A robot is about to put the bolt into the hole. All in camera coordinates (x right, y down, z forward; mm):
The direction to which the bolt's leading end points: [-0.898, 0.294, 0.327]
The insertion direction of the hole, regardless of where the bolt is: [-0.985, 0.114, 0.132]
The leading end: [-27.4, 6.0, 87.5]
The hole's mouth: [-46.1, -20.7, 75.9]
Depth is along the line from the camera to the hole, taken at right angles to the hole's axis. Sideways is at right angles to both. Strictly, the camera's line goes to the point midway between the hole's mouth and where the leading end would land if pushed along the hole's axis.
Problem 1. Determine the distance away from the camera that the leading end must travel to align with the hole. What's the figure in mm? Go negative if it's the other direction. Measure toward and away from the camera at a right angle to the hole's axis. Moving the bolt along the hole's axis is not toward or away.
-9.1
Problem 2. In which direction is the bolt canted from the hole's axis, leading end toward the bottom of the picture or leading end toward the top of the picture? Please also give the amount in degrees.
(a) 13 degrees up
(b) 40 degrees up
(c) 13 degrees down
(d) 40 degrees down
c
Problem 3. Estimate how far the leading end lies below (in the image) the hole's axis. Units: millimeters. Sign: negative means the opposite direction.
30.4
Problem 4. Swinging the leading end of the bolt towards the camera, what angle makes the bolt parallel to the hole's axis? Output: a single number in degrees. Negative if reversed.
10
